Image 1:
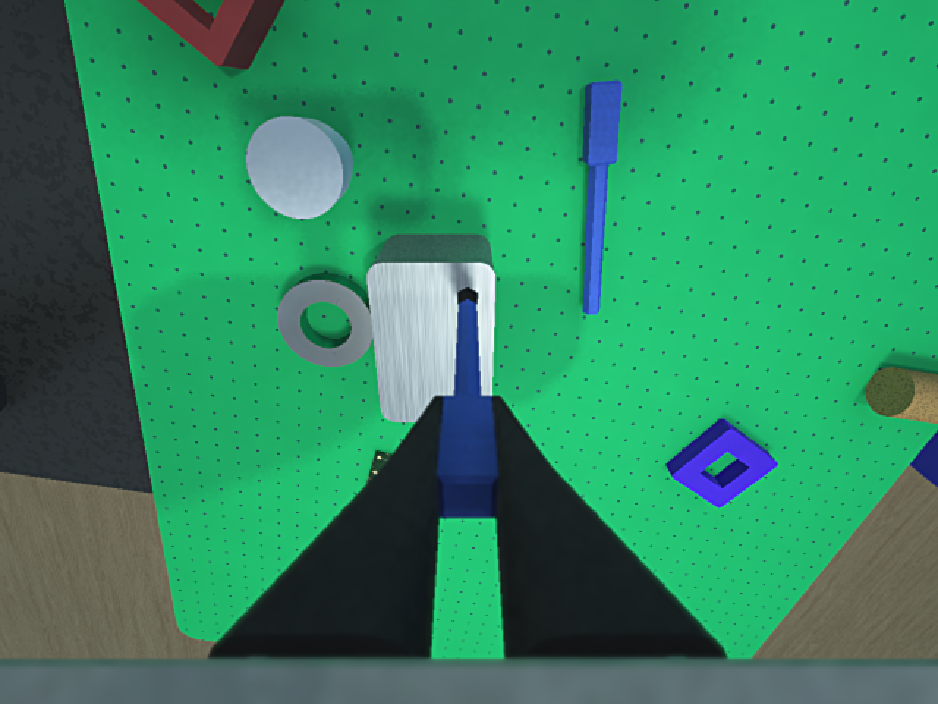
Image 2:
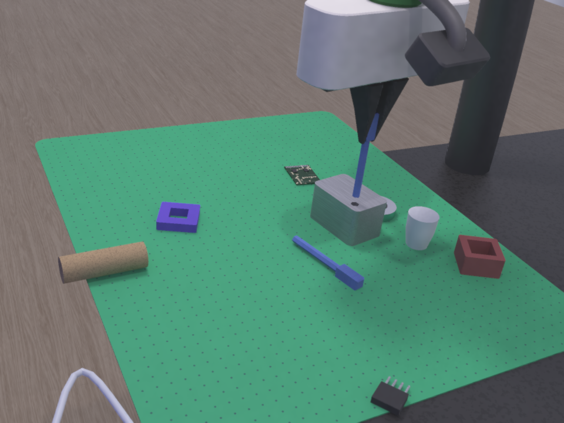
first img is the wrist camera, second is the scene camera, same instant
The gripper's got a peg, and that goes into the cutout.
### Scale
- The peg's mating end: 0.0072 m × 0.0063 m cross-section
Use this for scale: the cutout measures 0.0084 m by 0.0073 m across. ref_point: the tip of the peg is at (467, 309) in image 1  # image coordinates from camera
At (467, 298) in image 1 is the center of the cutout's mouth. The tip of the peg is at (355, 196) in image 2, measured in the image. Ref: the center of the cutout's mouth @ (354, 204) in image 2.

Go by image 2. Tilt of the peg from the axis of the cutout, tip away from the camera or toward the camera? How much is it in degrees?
0°
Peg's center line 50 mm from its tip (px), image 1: (467, 390)
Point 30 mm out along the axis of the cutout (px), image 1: (467, 336)
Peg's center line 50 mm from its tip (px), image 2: (364, 148)
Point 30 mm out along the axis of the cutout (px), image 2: (359, 176)
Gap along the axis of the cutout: 8.4 mm
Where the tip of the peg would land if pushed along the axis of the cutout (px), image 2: (354, 203)
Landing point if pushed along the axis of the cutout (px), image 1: (467, 299)
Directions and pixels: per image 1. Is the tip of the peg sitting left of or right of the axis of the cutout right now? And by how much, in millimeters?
0.0 mm
